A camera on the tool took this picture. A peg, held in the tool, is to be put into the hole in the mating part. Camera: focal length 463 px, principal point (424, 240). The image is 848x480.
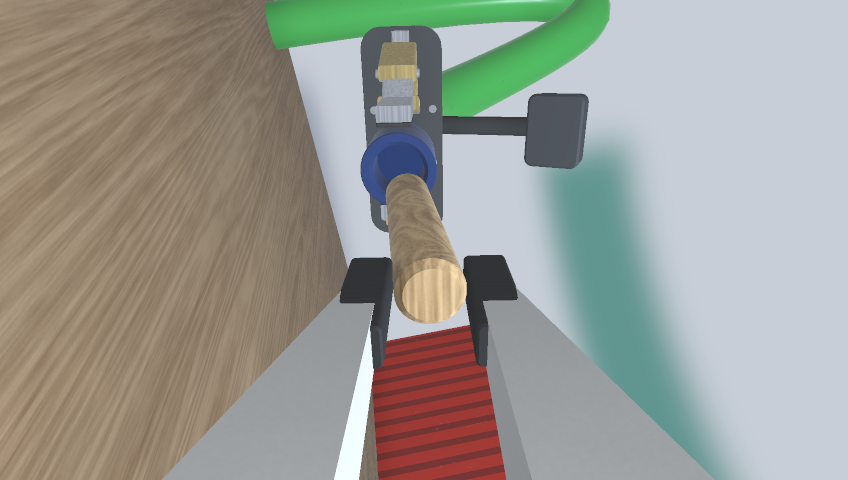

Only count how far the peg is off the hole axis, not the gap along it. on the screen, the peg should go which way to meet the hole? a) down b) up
b
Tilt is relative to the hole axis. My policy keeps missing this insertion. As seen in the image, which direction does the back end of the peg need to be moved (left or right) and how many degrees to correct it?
Left, 6 degrees
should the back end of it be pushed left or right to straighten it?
left
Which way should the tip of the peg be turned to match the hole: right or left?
Right
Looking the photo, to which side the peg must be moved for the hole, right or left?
Left
